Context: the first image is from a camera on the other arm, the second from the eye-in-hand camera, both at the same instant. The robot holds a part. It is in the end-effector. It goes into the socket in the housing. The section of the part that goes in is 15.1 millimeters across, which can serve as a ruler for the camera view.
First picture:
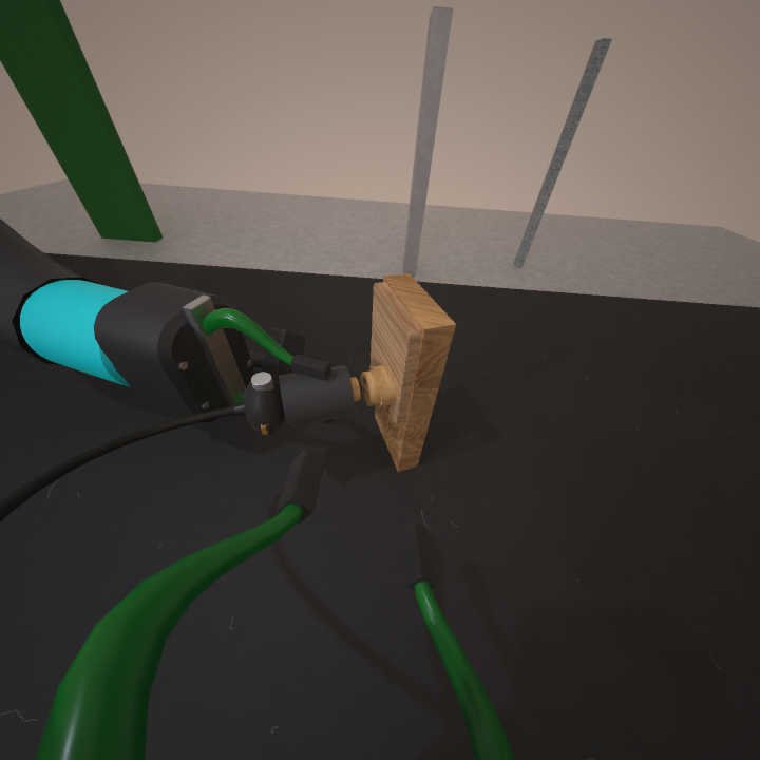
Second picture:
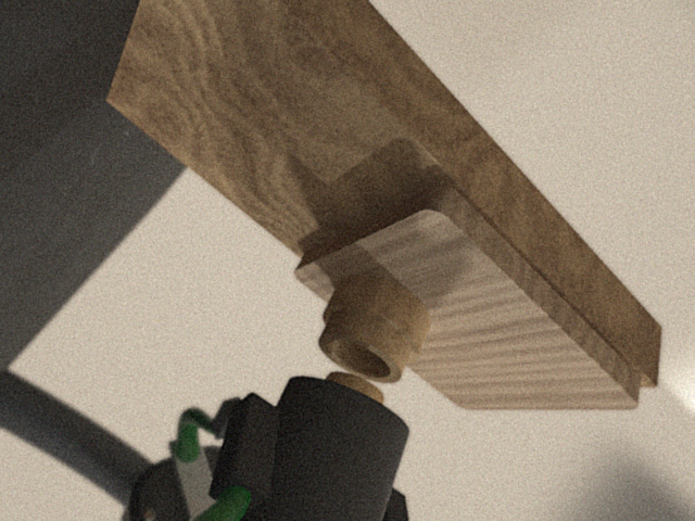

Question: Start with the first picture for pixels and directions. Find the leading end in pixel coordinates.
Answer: (357, 388)

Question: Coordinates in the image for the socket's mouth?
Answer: (365, 389)

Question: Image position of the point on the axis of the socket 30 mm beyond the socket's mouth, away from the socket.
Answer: (318, 399)

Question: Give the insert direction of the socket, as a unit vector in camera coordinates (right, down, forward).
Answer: [0.94, -0.19, 0.27]

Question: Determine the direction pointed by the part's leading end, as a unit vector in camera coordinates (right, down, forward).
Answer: [0.94, -0.16, 0.29]

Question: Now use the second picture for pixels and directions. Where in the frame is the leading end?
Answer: (356, 386)

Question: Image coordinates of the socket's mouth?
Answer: (358, 359)

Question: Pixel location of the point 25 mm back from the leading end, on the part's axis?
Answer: (313, 492)

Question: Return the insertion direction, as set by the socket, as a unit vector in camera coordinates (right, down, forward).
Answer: [0.40, -0.75, 0.52]

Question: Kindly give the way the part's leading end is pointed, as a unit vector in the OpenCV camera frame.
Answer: [0.37, -0.77, 0.51]

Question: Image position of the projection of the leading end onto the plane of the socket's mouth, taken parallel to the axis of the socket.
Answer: (364, 366)

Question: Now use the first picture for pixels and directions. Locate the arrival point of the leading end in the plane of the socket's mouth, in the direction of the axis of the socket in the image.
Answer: (365, 387)

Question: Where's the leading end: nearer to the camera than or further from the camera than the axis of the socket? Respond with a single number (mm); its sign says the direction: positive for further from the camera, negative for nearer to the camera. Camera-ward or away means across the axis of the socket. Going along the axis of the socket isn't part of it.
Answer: -2.6

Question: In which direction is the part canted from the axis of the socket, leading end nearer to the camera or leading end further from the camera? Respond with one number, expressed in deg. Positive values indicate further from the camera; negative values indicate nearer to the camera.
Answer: 1

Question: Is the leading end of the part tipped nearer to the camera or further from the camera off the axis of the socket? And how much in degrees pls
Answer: further, 1 degree

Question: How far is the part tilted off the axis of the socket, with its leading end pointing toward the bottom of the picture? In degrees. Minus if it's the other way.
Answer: 2

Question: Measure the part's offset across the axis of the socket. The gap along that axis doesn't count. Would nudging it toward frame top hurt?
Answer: Yes

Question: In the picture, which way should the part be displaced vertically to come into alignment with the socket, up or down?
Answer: Down

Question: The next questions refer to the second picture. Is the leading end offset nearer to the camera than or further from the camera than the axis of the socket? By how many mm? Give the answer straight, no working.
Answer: further, 2.1 mm

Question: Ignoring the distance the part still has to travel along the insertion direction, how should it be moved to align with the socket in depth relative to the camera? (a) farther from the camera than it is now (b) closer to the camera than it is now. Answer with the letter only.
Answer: b
